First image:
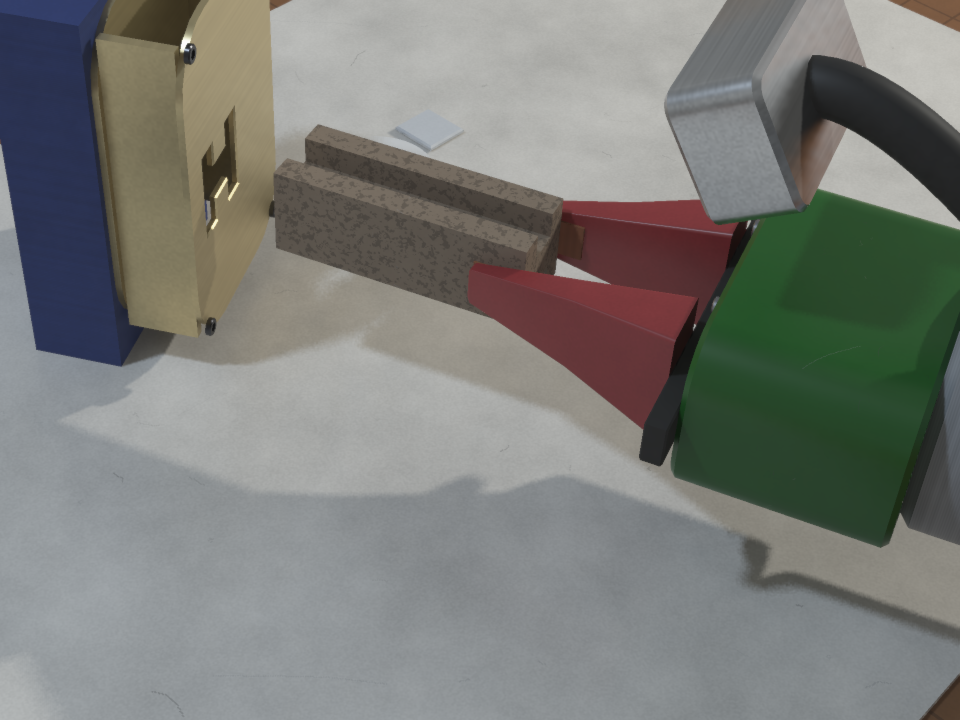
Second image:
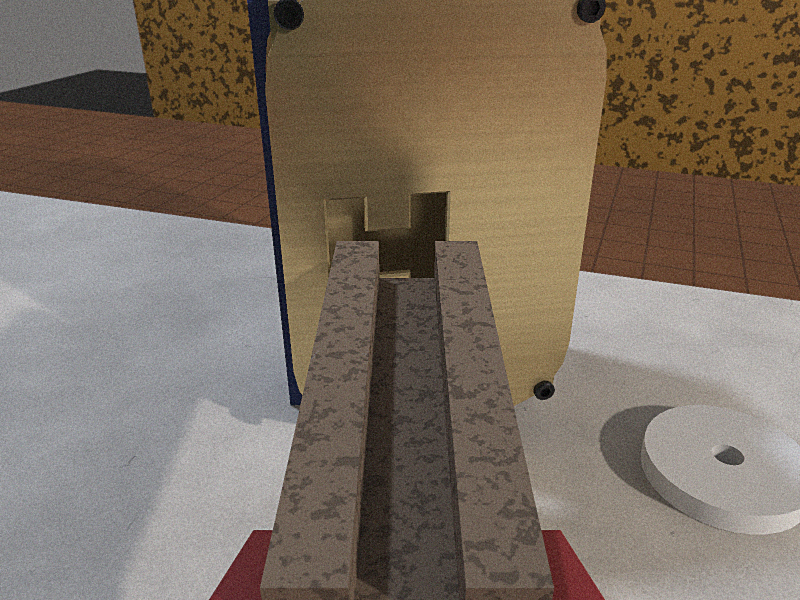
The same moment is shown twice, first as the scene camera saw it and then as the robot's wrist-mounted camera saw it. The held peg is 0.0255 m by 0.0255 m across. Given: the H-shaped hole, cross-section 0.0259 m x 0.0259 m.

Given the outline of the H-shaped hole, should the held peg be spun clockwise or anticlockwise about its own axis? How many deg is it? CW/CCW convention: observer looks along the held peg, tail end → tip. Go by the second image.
0°
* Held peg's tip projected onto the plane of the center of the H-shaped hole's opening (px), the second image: (388, 253)
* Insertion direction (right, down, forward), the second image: [-0.18, -0.48, 0.86]
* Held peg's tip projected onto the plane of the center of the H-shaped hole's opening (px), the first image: (221, 172)
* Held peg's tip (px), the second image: (406, 301)
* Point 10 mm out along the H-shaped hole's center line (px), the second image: (396, 273)
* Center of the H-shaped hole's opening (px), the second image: (388, 253)
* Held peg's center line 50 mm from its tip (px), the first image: (463, 238)
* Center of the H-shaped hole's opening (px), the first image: (221, 171)
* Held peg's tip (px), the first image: (296, 186)
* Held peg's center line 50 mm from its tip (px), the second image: (406, 498)

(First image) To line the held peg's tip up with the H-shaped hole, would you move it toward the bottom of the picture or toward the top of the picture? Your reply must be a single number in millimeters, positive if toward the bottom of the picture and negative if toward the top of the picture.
-0.1

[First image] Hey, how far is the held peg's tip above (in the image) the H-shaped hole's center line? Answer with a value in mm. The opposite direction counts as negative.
-0.1
